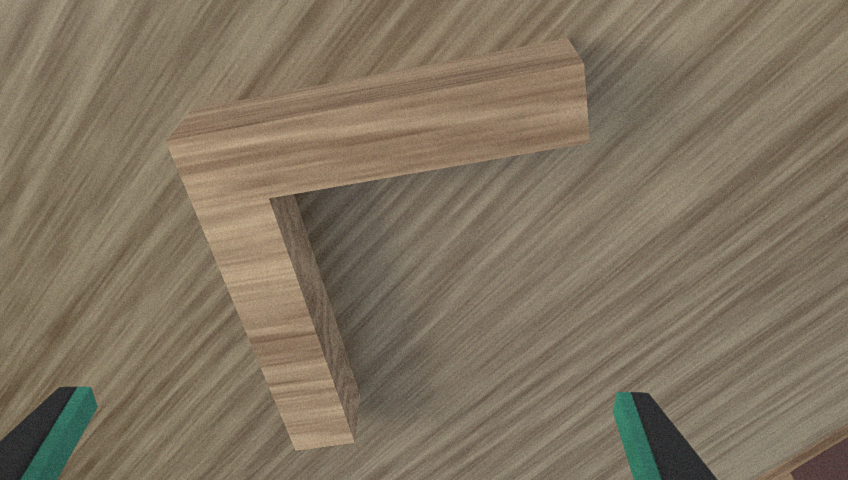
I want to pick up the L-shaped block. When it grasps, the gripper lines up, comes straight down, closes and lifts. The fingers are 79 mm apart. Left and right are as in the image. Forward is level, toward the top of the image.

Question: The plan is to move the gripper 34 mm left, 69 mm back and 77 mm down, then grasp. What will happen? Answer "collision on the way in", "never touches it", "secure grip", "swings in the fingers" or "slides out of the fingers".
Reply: secure grip
